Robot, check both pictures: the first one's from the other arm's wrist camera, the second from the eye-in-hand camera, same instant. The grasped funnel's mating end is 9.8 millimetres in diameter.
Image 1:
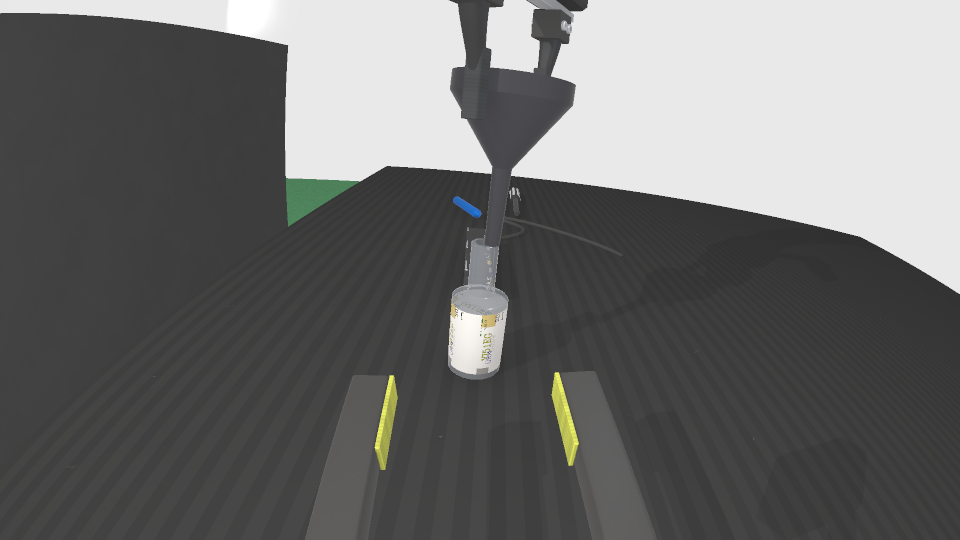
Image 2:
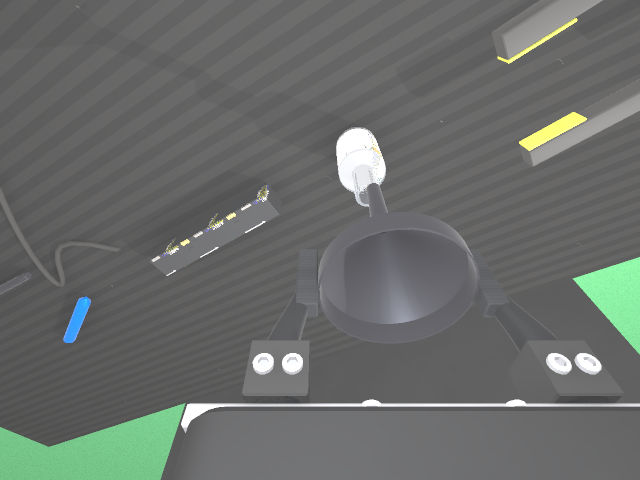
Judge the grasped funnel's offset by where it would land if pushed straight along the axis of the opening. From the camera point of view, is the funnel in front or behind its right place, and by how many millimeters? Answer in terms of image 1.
In front, 4.9 mm

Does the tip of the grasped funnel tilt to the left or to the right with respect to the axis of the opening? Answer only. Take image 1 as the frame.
left

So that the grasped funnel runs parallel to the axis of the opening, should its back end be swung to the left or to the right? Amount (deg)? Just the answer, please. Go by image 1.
2° left

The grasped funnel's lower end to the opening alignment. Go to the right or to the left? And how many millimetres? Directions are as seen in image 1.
3.4 mm left

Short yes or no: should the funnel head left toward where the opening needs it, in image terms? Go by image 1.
Yes
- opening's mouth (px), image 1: (485, 242)
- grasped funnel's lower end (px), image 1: (491, 244)
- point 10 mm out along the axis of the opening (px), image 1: (487, 224)
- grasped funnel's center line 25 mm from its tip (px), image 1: (498, 197)
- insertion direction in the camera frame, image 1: [-0.09, 0.92, 0.38]
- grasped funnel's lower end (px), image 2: (373, 189)
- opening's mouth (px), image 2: (367, 196)
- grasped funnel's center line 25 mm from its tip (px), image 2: (378, 210)
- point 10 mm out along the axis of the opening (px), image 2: (369, 204)
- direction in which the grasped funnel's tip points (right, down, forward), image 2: [0.03, -0.58, 0.81]
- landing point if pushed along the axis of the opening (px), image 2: (373, 188)
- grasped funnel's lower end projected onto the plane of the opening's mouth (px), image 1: (491, 246)
